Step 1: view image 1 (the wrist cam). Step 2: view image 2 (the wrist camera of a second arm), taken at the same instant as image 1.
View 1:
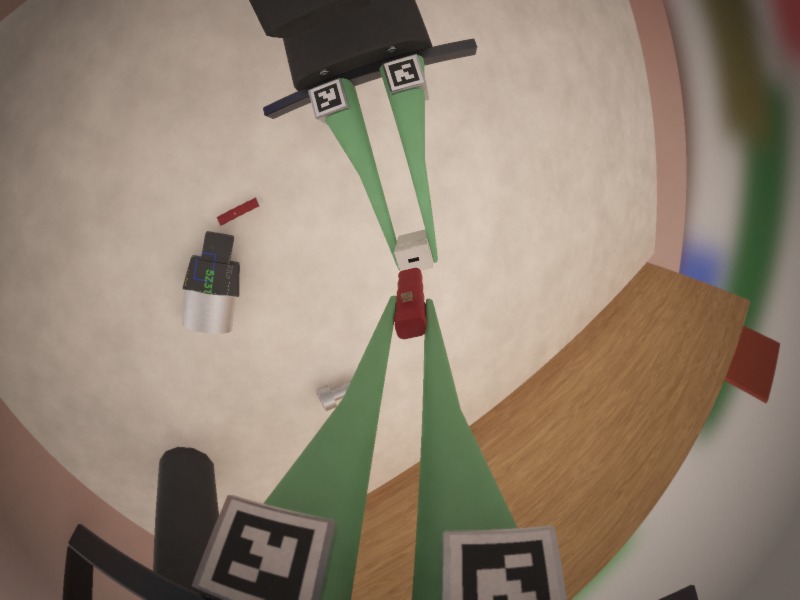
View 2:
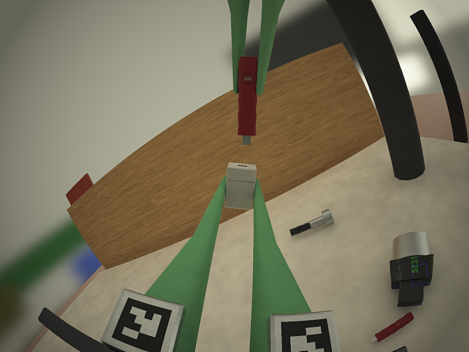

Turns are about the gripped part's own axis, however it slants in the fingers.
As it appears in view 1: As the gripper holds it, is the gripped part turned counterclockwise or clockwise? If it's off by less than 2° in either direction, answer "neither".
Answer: Counterclockwise
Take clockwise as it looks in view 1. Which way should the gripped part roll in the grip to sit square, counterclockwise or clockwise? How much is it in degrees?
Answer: Clockwise, 18°
